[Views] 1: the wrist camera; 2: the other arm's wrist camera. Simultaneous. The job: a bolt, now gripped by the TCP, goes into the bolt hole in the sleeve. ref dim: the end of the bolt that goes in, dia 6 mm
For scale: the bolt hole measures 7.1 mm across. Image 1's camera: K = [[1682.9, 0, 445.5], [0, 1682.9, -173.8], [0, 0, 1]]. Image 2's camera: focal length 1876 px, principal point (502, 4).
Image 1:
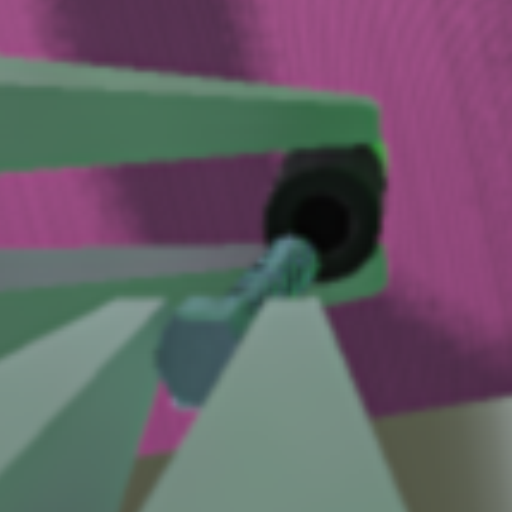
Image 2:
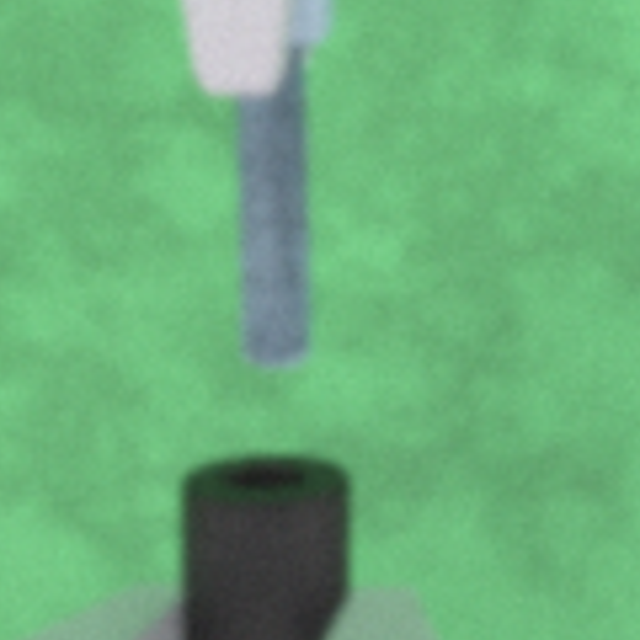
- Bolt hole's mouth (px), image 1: (322, 225)
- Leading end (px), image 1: (292, 262)
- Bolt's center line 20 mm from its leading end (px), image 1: (239, 320)
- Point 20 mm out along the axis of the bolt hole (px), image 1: (310, 274)
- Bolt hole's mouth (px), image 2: (266, 476)
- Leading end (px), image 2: (277, 353)
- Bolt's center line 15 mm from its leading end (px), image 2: (273, 180)
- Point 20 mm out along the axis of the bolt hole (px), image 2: (266, 240)
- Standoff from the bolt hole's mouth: 11.0 mm
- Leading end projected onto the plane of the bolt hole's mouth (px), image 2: (277, 485)
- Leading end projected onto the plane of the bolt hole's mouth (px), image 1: (300, 236)
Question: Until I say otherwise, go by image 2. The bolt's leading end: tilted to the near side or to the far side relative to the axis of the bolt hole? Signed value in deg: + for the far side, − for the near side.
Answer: 11
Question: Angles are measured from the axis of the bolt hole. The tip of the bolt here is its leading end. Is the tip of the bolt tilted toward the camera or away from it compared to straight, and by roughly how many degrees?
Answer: Away from the camera, 11°
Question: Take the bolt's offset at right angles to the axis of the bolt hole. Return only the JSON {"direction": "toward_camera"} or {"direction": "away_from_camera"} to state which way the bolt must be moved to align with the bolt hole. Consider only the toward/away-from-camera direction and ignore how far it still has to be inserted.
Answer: {"direction": "away_from_camera"}
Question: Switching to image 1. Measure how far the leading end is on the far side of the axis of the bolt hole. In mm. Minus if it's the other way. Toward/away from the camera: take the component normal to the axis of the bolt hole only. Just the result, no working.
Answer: 2.0
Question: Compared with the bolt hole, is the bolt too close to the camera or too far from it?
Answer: Too far
